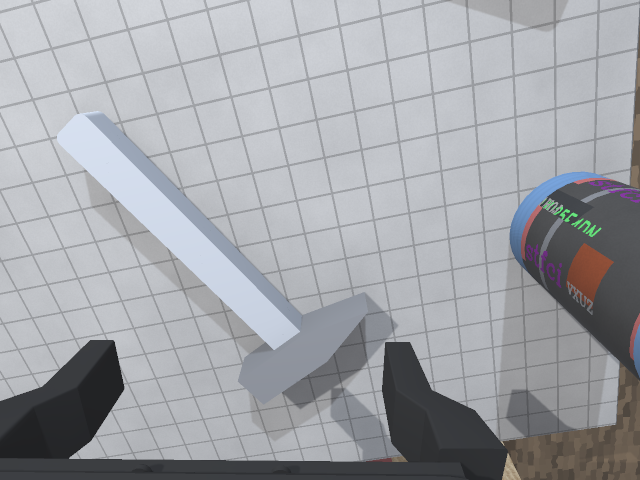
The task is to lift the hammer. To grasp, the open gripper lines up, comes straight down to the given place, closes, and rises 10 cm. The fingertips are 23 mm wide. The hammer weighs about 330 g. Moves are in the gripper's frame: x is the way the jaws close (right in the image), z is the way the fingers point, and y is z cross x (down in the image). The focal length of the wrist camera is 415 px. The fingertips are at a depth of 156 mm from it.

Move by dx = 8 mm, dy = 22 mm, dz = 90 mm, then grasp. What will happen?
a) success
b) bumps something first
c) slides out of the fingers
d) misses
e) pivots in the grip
a
